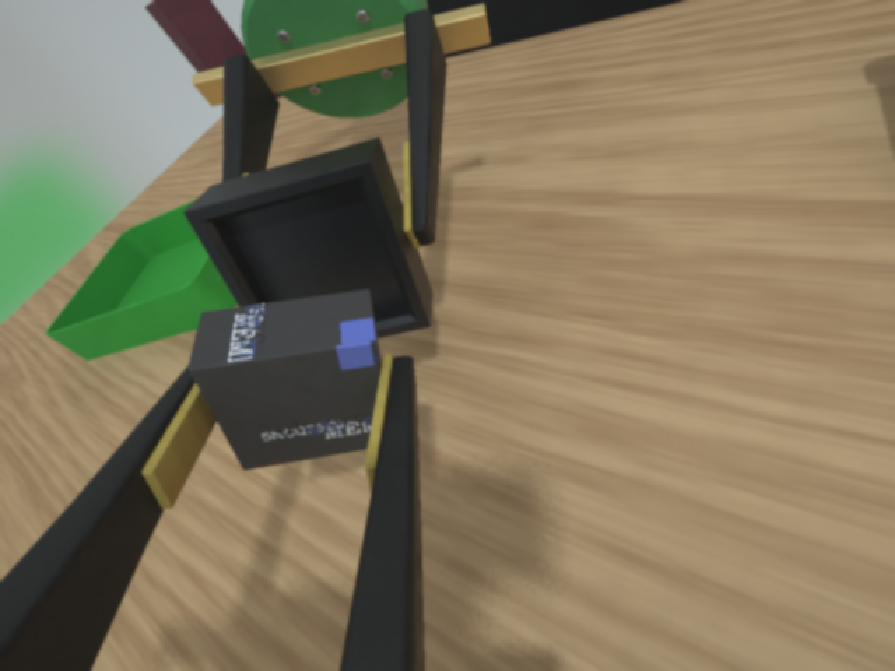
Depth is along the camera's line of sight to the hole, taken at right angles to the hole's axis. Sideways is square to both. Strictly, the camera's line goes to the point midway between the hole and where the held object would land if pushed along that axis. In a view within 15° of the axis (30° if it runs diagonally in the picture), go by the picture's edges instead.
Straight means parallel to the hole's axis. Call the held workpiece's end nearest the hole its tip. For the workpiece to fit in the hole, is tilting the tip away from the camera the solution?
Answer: Yes
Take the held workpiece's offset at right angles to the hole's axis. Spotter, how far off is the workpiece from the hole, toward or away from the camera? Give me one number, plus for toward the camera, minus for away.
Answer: -6.0 mm
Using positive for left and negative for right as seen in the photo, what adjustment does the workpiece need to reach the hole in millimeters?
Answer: +6.0 mm
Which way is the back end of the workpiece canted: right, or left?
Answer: It's canted right.
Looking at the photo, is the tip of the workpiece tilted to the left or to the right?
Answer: To the left.
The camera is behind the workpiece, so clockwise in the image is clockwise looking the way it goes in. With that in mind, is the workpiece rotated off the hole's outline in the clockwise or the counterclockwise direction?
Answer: It's rotated off in the clockwise direction.
